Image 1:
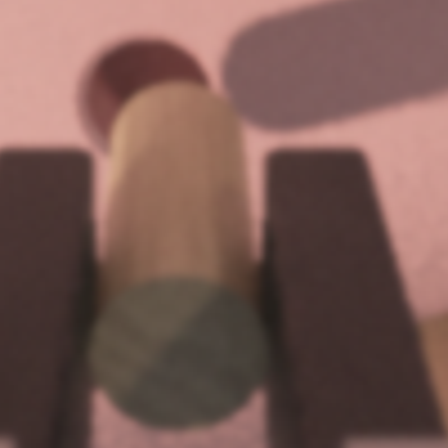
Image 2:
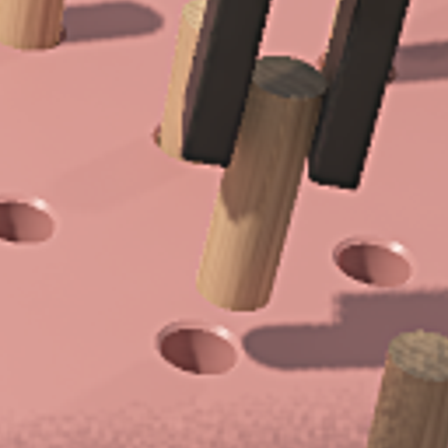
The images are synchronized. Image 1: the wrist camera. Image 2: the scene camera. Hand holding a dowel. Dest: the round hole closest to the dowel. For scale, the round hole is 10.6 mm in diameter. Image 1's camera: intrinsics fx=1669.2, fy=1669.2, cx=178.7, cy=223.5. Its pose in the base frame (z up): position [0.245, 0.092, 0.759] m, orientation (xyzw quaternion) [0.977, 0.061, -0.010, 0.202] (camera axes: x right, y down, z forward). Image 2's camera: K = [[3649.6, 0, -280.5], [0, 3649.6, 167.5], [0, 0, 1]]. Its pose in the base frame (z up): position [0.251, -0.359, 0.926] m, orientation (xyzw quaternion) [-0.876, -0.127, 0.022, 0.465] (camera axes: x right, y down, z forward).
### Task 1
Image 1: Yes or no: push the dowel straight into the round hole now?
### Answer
No. Tilt the dowel's tail end 2.5 degrees left, pivoting on its tip. Move the dowel 2.9 mm left and 0.5 mm to the far side. Then slide it straight in.
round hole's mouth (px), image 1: (149, 101)
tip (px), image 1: (179, 145)
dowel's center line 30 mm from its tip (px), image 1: (179, 321)
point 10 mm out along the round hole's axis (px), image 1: (141, 144)
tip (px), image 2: (233, 288)
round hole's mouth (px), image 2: (199, 347)
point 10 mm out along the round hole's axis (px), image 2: (211, 288)
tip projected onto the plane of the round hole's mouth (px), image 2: (221, 349)
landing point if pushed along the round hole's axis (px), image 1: (184, 101)

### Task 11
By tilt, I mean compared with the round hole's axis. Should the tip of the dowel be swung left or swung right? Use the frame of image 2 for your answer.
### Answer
It should be swung right.

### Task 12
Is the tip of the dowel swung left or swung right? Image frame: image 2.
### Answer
It's swung left.
